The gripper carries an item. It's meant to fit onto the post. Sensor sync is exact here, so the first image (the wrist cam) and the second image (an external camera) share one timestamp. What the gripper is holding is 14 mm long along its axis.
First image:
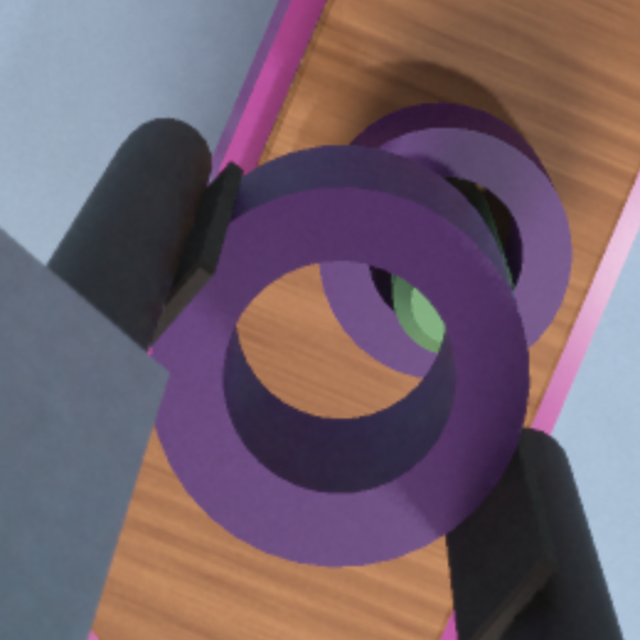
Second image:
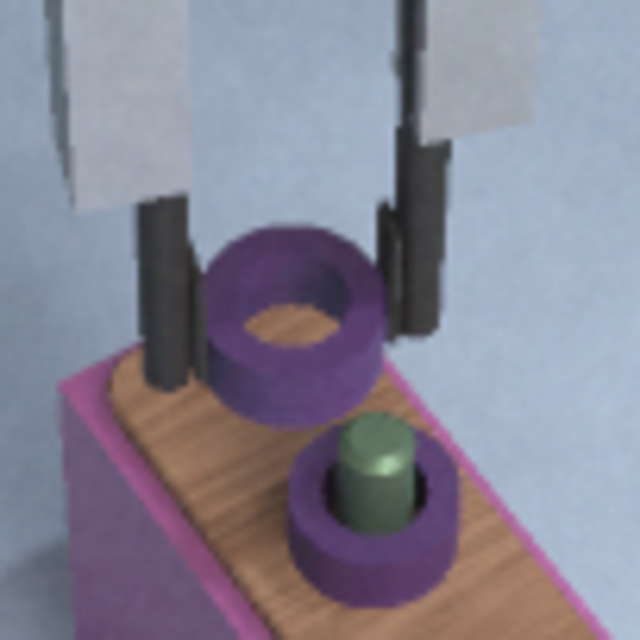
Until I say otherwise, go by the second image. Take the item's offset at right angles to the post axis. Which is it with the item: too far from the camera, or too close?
Too close to the camera, 5.2 mm.
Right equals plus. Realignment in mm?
15.1 mm
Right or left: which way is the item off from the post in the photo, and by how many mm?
Left, 15.1 mm
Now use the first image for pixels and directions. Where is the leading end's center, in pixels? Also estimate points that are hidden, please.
(341, 314)
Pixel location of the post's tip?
(454, 301)
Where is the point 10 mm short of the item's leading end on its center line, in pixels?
(340, 356)
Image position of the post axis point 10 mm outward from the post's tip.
(461, 334)
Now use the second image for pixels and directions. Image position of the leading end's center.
(291, 351)
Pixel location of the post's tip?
(377, 435)
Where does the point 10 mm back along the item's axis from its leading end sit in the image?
(291, 315)
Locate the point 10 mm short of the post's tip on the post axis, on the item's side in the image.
(378, 402)
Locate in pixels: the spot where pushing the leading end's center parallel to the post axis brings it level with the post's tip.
(290, 458)
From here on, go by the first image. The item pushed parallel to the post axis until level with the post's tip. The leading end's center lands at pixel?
(343, 214)
